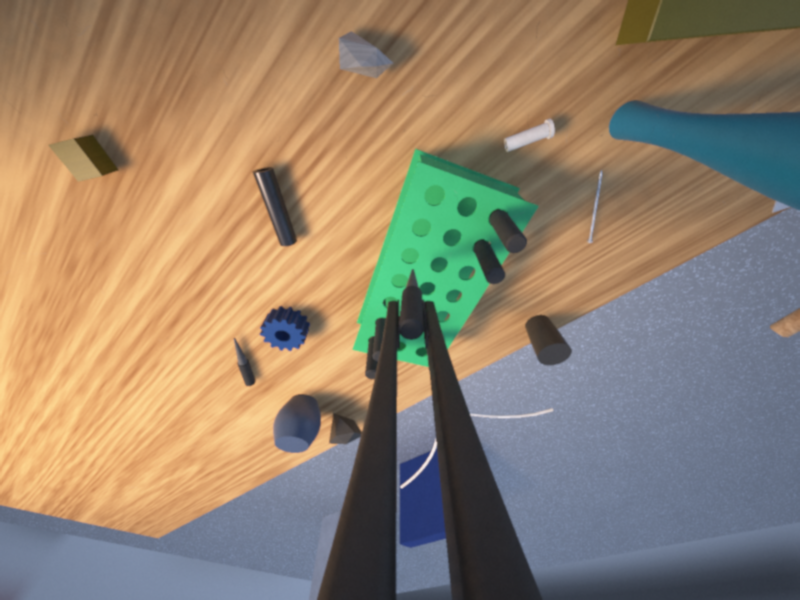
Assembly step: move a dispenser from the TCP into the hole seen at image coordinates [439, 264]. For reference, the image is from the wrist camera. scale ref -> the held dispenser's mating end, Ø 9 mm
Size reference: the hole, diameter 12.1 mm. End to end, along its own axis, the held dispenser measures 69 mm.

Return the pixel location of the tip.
[412, 270]
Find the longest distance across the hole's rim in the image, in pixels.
18
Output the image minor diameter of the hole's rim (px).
15
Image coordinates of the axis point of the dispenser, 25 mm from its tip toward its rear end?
[412, 286]
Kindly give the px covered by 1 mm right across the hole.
1.5
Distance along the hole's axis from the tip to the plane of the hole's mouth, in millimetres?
11.4 mm
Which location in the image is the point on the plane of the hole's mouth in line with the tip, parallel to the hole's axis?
[412, 261]
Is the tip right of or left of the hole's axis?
Left
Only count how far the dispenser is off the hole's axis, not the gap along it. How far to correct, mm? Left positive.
-17.6 mm
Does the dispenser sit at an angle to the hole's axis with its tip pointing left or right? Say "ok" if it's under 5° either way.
ok
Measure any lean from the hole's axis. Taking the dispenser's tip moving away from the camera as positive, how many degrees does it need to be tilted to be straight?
-10°
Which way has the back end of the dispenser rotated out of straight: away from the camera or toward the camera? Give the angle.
Toward the camera, 10°
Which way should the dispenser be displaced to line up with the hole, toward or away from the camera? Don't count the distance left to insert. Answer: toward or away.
away
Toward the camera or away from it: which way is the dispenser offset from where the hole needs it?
Toward
